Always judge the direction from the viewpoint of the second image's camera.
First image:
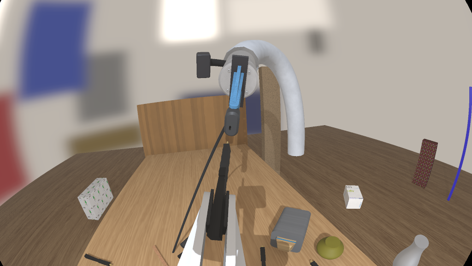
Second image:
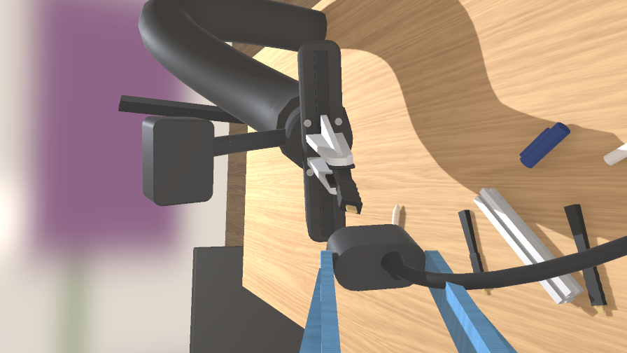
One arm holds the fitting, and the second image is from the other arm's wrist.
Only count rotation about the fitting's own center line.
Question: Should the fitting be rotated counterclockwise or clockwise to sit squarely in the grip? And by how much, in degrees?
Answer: counterclockwise, 14.8°
